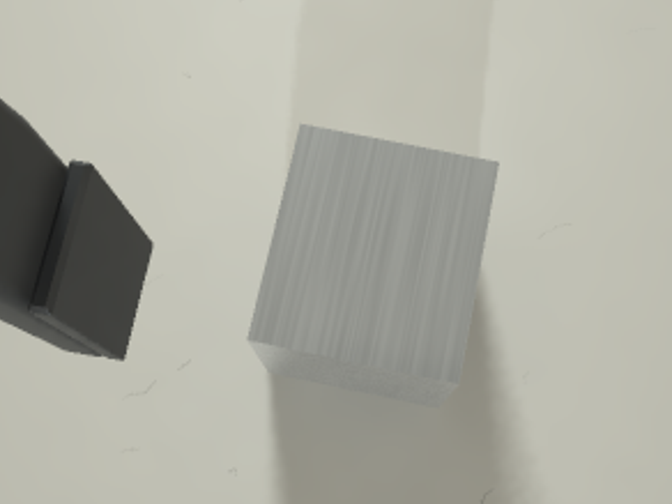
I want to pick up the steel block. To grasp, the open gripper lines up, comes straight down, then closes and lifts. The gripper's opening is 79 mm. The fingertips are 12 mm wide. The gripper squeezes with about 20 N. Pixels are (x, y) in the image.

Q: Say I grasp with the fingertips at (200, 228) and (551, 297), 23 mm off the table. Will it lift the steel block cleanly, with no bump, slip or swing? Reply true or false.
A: true
